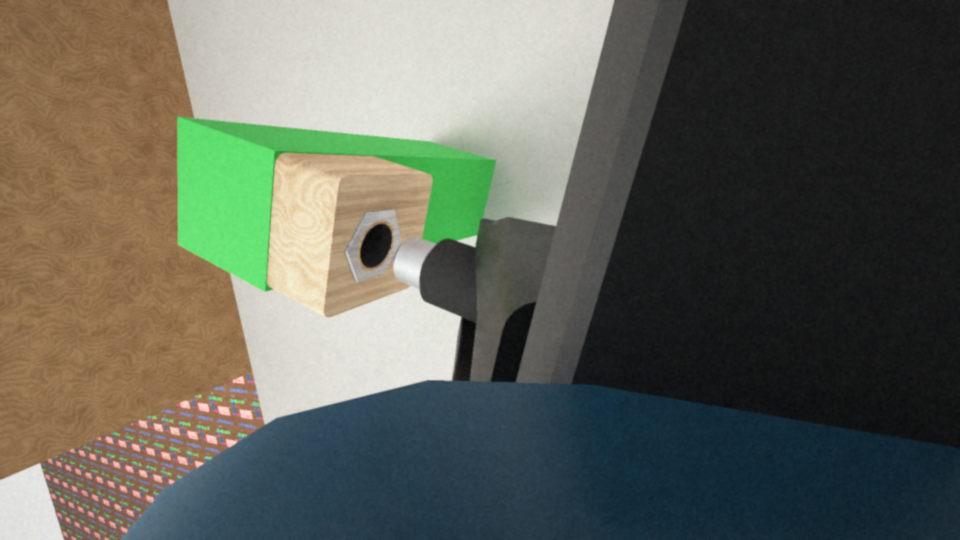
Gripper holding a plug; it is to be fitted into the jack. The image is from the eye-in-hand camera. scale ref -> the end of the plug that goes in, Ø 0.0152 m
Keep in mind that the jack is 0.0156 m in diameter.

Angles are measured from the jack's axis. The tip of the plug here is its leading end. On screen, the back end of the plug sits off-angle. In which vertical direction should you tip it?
Down
